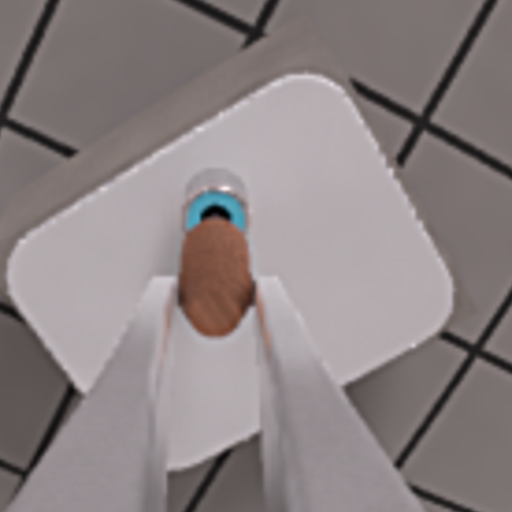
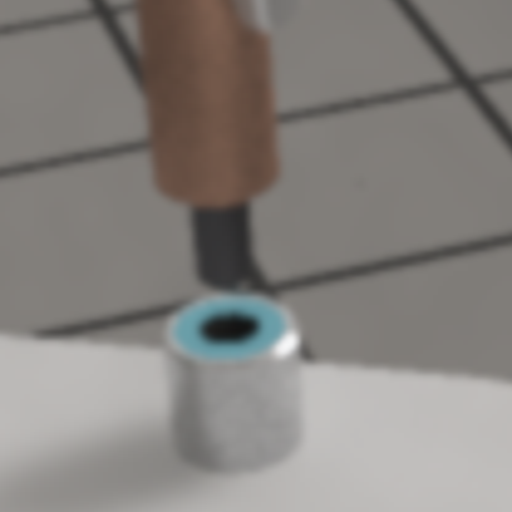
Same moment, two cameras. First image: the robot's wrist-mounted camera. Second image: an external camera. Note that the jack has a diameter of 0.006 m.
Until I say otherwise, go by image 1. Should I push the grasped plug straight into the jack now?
Yes. It's lined up and straight, so guide it straight in.

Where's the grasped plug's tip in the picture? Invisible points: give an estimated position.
(215, 228)

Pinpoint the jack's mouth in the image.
(215, 219)

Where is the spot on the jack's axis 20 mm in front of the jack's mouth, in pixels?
(215, 260)

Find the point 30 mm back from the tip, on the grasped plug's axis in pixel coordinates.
(215, 298)

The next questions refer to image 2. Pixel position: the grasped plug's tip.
(226, 279)

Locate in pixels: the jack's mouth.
(229, 328)

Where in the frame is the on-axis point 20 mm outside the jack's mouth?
(213, 137)

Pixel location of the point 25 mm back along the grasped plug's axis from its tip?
(204, 31)

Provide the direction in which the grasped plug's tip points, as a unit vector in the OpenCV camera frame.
[0.05, 0.81, 0.58]

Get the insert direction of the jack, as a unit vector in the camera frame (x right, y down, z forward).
[0.04, 0.82, 0.58]

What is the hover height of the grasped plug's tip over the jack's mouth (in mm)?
5.1 mm

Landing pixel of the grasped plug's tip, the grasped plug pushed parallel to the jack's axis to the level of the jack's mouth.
(230, 327)

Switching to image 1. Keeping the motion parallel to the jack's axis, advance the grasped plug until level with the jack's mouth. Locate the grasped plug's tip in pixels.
(215, 218)
